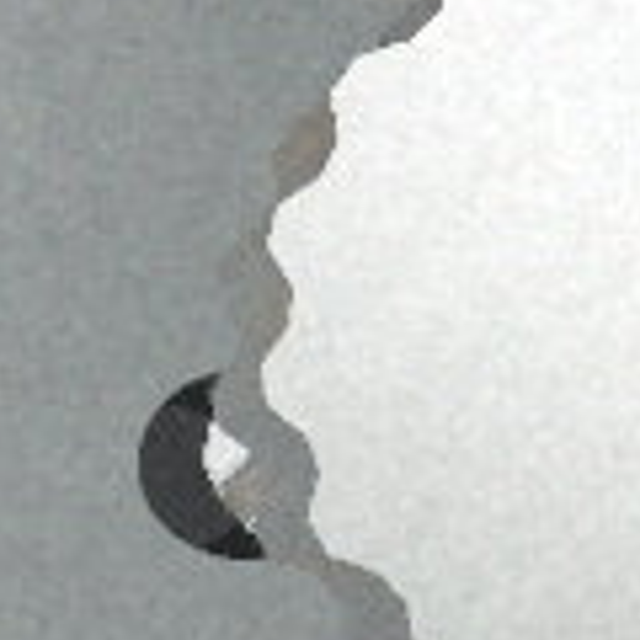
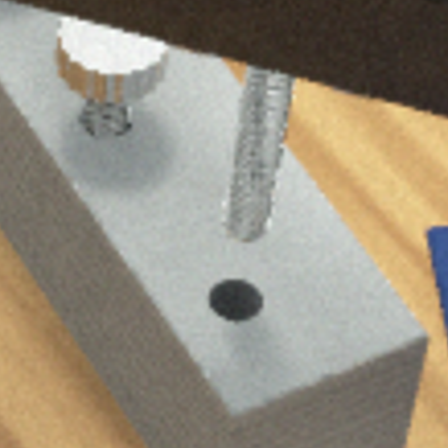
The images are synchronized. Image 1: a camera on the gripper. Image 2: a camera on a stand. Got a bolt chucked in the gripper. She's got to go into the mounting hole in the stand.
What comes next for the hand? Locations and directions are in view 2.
It's lined up and straight, so guide it straight in.
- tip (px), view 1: [315, 453]
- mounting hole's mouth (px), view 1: [246, 463]
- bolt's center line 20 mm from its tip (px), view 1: [473, 409]
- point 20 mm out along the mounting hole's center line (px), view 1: [354, 441]
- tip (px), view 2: [245, 224]
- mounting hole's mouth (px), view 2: [235, 300]
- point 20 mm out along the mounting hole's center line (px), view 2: [250, 197]
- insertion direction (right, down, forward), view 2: [-0.02, 0.60, 0.80]
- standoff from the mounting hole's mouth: 15 mm
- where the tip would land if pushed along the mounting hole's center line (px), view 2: [234, 299]
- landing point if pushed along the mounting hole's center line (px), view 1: [242, 467]
